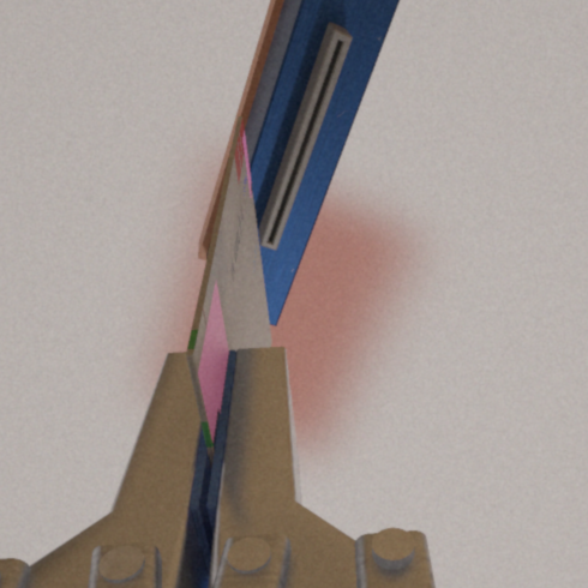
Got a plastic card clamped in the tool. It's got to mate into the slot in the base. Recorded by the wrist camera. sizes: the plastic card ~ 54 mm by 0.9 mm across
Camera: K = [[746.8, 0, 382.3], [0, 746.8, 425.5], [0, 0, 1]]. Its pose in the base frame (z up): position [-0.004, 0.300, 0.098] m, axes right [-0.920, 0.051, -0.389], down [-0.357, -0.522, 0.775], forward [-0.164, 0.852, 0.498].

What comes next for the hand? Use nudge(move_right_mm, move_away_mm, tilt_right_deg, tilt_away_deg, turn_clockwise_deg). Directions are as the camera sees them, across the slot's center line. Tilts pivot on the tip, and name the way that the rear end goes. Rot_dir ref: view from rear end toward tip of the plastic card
nudge(15.0, -7.3, 6, -2, 24)
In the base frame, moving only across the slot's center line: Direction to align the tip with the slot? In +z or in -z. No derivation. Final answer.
-z
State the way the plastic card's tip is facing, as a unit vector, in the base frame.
[0.17, 0.98, -0.08]
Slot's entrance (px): (303, 148)
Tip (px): (256, 239)
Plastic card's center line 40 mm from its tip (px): (245, 335)
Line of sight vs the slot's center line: 17°
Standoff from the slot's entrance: 36 mm
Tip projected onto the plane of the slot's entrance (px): (251, 185)
